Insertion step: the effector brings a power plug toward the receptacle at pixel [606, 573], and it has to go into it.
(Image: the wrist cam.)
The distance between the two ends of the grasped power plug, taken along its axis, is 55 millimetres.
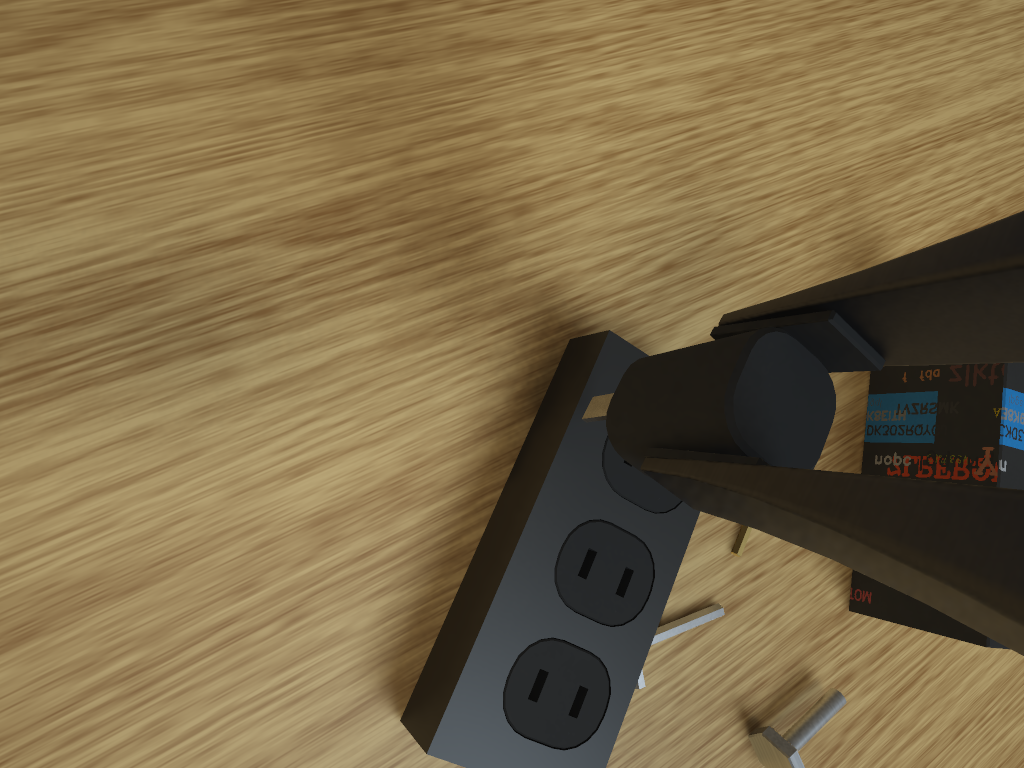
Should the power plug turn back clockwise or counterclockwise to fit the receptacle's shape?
counterclockwise
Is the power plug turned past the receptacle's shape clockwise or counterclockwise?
clockwise
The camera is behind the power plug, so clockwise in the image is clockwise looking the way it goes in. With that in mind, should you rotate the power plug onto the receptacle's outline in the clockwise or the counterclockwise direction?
Rotate it in the counterclockwise direction.
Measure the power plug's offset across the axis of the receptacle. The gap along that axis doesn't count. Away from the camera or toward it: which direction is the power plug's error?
Toward the camera.
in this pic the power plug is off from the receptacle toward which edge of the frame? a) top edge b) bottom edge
a
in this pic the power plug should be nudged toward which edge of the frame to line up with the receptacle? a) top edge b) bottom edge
b
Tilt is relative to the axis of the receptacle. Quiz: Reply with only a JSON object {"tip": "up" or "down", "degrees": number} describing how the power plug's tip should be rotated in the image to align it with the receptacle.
{"tip": "up", "degrees": 4}
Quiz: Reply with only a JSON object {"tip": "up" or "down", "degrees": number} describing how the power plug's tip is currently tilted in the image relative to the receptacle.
{"tip": "down", "degrees": 4}
